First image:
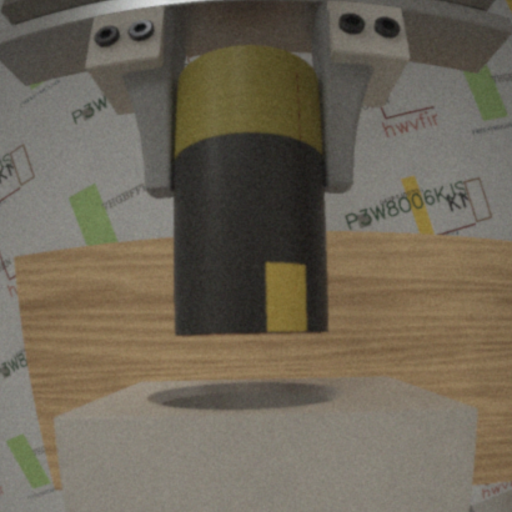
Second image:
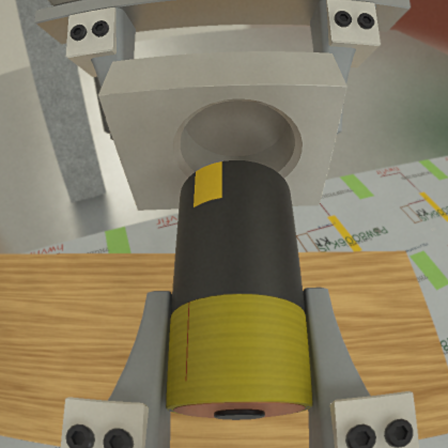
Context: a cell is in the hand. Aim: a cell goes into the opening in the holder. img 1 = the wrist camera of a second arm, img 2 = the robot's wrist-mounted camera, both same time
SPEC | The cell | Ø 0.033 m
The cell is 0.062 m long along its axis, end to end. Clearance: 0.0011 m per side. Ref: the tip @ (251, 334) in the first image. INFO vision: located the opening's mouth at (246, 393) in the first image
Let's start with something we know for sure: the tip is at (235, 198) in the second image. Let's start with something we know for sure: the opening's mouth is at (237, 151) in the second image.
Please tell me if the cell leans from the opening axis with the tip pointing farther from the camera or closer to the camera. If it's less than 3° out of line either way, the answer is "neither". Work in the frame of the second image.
neither
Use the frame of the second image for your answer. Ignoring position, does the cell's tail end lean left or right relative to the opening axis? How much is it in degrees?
0°
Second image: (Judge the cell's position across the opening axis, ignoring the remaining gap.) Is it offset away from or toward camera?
Away
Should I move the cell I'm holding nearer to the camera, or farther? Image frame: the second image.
I should move it nearer.
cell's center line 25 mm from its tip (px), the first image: (249, 221)
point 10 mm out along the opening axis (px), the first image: (244, 342)
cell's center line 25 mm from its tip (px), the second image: (237, 272)
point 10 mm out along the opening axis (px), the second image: (238, 175)
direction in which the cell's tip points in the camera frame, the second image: [0.00, -0.85, 0.53]
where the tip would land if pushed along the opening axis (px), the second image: (234, 170)
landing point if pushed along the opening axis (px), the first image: (252, 387)
